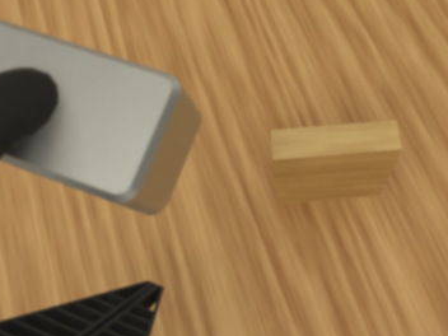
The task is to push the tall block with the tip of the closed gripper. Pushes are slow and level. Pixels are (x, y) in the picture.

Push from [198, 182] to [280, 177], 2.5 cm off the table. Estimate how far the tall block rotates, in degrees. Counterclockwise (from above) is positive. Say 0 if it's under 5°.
0
